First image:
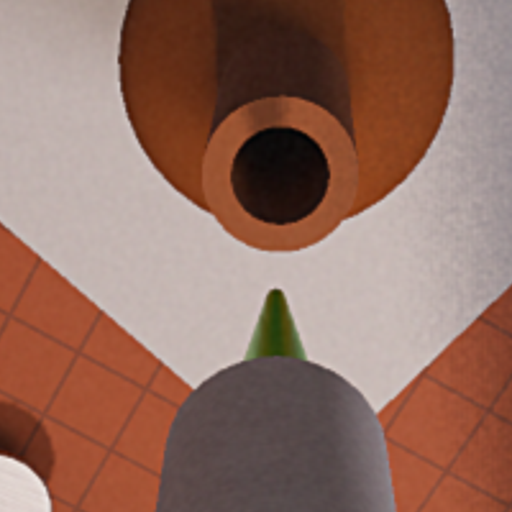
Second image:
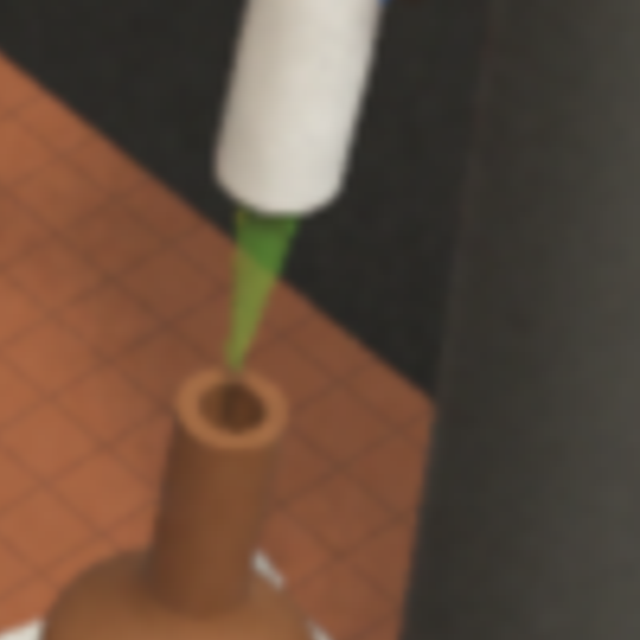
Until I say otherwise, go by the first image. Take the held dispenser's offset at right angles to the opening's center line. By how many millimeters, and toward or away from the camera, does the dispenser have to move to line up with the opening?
8 mm toward the camera.
